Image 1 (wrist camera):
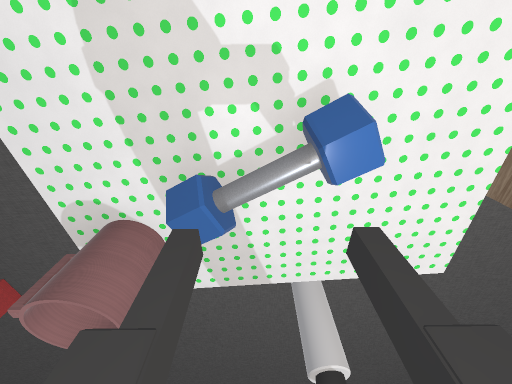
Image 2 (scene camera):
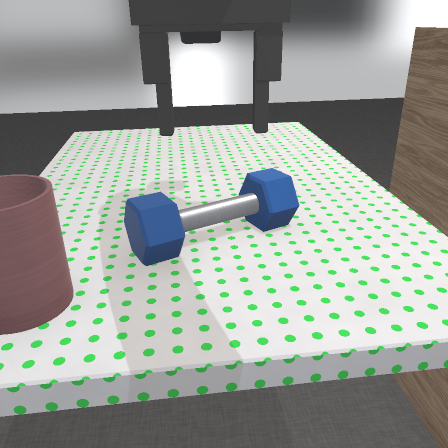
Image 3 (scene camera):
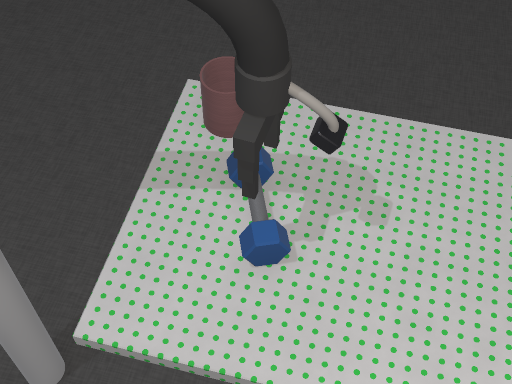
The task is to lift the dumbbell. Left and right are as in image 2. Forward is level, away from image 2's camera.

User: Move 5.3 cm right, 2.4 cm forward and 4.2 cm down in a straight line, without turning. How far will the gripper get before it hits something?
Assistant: All the way
